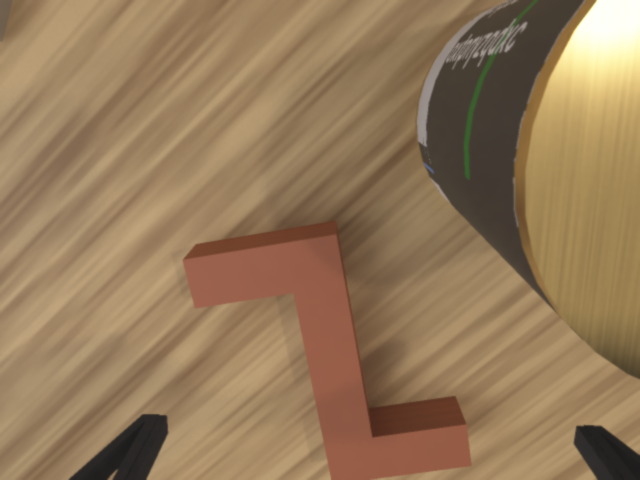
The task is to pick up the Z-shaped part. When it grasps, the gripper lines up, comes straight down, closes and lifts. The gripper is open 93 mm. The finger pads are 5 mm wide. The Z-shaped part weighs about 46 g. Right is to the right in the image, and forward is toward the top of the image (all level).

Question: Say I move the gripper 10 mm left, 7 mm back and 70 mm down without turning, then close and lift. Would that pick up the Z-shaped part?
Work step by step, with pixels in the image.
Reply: Open fingertips: (198, 323) and (461, 329)
Their height above the table: 7 mm
Way in: clear.
The fingers overlap it by 11 mm from their tips.
Width at the pads: 18 mm
Once gripped, the pads press on it about 10° from head-on.
Weight: about 46 g
Center of mass: (334, 355), 10 mm horizontally from the middle of where it's gripped
The pads can hold that.
Answer: Yes
